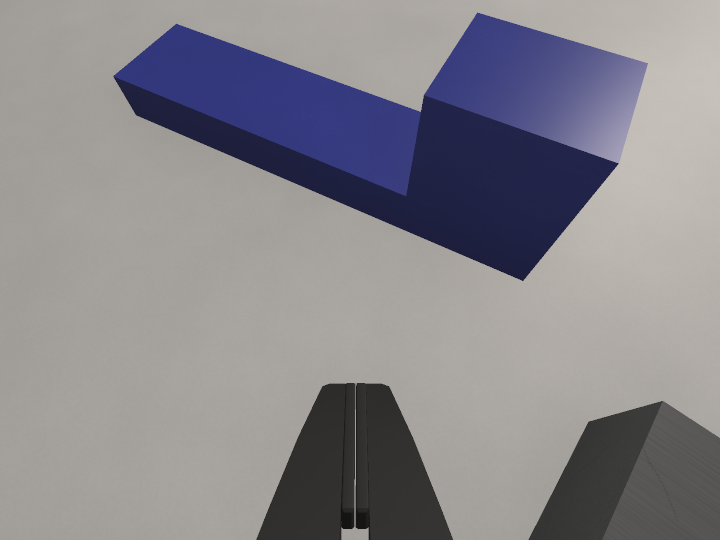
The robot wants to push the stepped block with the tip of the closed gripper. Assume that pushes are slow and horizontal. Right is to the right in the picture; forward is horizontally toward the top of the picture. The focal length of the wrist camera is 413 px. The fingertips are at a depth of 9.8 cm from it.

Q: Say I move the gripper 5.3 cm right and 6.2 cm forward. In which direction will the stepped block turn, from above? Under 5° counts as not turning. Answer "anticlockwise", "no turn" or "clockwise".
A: anticlockwise

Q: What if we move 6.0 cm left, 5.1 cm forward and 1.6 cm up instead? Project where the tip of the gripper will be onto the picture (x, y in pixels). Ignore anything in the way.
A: (125, 179)

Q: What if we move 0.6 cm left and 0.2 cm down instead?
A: (329, 392)
